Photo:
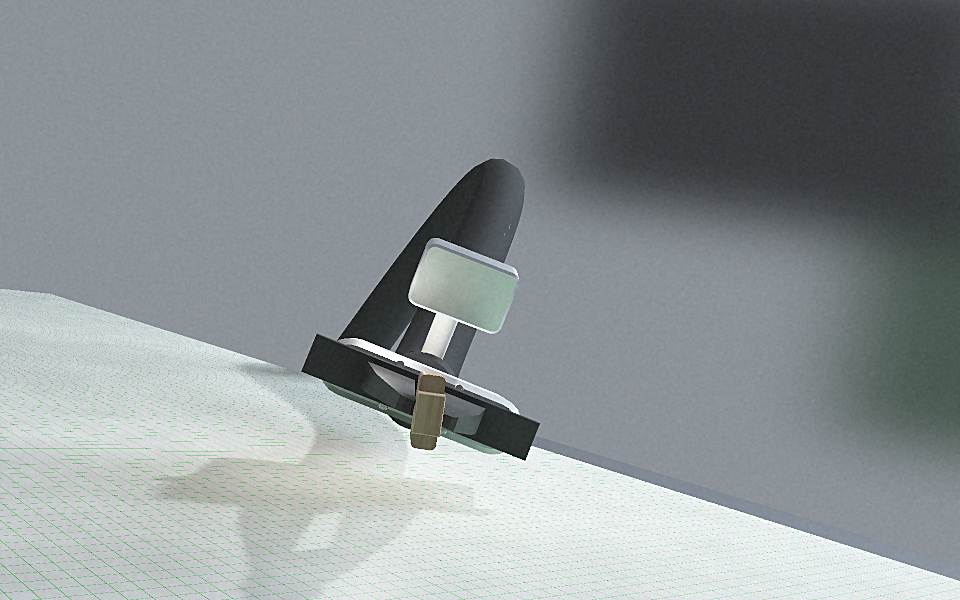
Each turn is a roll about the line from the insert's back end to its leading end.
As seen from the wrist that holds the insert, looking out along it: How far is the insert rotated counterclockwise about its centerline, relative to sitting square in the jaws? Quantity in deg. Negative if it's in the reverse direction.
-13.4
